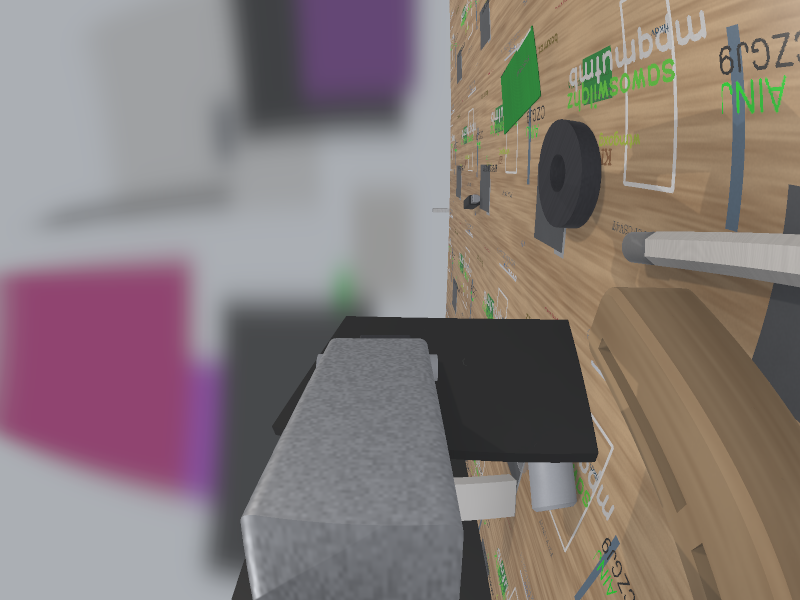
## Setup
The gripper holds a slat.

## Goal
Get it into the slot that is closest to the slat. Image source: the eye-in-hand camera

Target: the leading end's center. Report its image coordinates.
[581, 377]
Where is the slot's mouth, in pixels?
[638, 414]
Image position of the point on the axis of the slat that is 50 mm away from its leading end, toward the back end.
[387, 371]
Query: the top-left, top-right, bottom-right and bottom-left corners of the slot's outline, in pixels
[602, 337], [686, 504], [676, 513], [598, 348]
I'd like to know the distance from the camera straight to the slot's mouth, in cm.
9.7 cm
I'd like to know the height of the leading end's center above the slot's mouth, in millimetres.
11.2 mm
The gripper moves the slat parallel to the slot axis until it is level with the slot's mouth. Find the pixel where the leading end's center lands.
[617, 374]
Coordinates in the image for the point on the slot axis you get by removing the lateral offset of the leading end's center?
[600, 419]
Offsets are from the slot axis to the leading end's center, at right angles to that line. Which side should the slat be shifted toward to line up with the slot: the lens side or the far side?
the lens side
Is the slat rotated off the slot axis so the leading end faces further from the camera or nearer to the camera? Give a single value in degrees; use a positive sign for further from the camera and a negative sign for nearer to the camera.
-14.3
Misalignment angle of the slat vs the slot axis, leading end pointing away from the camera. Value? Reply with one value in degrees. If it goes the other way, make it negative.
-14.3
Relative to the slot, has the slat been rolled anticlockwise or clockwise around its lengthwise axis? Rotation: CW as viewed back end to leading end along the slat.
anticlockwise
